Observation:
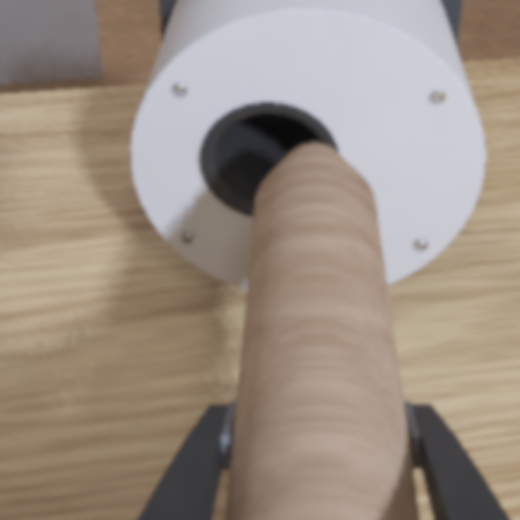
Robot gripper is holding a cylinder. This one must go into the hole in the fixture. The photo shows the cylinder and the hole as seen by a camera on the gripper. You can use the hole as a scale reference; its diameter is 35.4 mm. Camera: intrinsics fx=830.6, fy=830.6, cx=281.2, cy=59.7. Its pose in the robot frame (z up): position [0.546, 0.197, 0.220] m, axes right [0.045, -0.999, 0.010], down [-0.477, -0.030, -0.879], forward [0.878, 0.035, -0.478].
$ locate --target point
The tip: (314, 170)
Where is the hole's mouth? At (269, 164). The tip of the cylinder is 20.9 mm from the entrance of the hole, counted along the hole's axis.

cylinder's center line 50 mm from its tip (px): (317, 286)
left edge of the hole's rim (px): (213, 161)
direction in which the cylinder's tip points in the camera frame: [0.02, -0.41, 0.91]
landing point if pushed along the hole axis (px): (314, 130)

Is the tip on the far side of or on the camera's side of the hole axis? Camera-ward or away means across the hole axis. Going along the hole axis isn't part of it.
camera's side

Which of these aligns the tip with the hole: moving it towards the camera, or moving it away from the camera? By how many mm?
away, 13.5 mm

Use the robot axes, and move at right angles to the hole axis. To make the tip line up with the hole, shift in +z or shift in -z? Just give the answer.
-z

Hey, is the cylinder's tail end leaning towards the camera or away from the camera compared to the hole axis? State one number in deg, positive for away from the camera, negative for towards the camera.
-4

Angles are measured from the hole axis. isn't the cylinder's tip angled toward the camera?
no

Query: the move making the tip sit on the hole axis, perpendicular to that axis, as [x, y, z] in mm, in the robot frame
[-0.1, 13.8, -13.2]

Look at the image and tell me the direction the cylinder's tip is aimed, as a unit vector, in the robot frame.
[1.00, 0.02, -0.08]

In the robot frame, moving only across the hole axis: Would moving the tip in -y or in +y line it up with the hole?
+y

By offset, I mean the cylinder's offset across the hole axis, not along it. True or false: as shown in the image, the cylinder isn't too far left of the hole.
True

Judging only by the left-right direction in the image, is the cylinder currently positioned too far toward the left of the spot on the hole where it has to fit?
No
